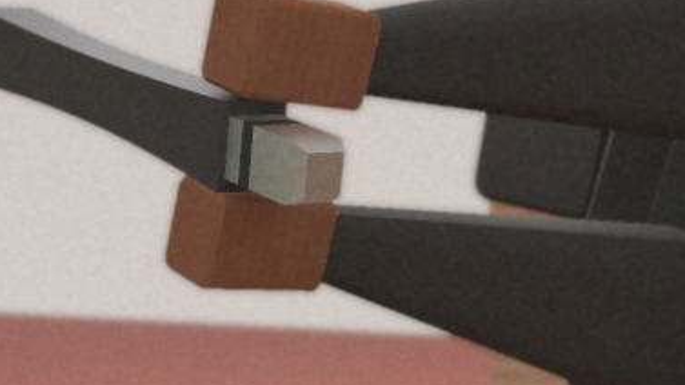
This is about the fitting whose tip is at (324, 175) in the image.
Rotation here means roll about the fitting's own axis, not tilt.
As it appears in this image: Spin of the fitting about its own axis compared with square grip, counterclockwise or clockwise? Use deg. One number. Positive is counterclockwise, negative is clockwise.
7
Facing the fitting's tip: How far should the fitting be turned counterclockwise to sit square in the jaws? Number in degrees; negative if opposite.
-7
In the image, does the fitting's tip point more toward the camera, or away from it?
Toward
